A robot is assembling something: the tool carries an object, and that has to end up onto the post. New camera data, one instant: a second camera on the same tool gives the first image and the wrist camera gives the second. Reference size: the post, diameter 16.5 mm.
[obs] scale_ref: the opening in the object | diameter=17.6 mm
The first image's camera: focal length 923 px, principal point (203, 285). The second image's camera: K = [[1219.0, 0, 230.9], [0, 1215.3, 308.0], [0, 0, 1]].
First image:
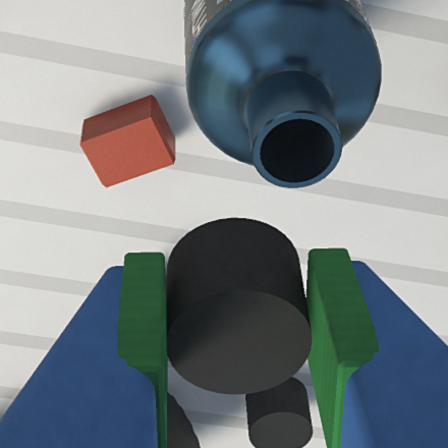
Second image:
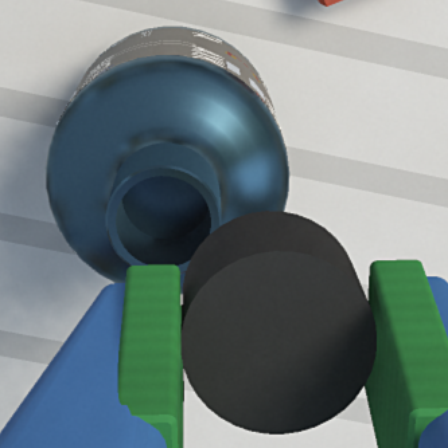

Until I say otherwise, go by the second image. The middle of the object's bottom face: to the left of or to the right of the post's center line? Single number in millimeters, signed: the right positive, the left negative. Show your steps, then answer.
Leading end at (269, 295), post at (163, 222)
Gap along the axis ≈ 33.0 mm
Pushed straight on, it lands at (257, 218)
Its miss has a component of 93.8 px to the right
Scale that way ≈ 7.05 px/mm
Offset = 93.8 / 7.05 = 13.3 mm
Answer: 13.3
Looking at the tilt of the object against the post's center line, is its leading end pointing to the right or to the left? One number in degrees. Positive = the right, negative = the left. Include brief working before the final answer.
Leading end at (269, 295)
10 mm back along its center line: (275, 324)
If it were straight, that would be at (274, 325)
The difference has a component of 0.2 px to the right
At about 9.19 px/mm, that's 0.2 / 9.19 = 0.0 mm
Its rear end leans asin(0.0 / 10) = 0° that way
Answer: 0
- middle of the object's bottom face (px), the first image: (233, 269)
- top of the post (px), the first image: (297, 151)
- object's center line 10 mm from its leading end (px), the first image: (236, 314)
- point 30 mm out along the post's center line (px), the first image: (317, 254)
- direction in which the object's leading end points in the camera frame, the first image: [-0.03, -0.65, 0.76]
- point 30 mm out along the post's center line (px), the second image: (156, 291)
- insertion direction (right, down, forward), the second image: [-0.02, -0.34, 0.94]
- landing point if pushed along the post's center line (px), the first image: (223, 154)
